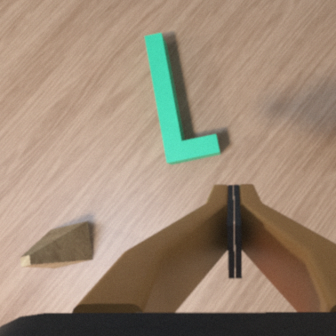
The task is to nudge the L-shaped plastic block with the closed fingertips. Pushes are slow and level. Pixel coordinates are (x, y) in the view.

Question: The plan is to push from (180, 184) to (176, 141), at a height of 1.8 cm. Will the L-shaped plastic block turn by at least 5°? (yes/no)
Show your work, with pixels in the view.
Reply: In the view, it goes mostly up.
The center of mass is at (173, 108).
The push's line passes through the center of mass.
Pushing up, through the center of mass, slides it with almost no turn.
Answer: no
